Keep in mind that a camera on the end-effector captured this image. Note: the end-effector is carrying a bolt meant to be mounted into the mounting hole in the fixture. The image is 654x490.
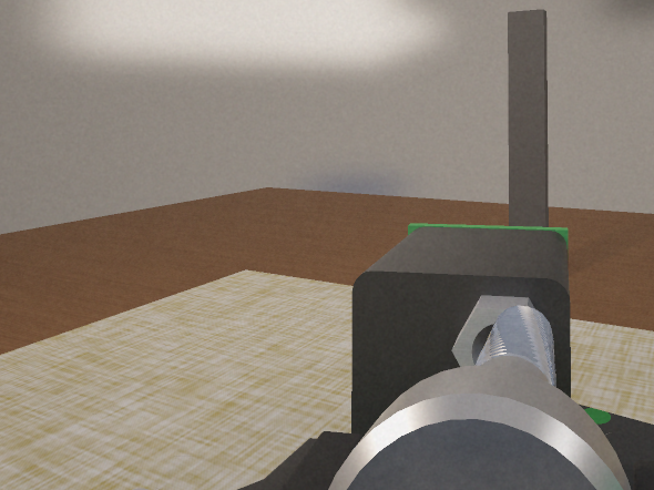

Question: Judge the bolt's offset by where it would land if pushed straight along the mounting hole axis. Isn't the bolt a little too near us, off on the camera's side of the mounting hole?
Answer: Yes

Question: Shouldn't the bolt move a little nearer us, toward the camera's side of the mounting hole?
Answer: No

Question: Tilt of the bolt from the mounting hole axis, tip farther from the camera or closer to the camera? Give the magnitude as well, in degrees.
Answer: farther, 11°
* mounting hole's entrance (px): [501, 353]
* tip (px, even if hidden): [522, 336]
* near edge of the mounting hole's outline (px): [507, 324]
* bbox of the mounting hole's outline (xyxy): [472, 323, 531, 384]

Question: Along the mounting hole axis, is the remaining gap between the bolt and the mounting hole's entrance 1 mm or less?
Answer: no
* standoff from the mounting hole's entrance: 16 mm
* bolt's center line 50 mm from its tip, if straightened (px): [507, 426]
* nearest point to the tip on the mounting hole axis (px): [496, 375]
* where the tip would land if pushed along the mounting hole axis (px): [525, 317]
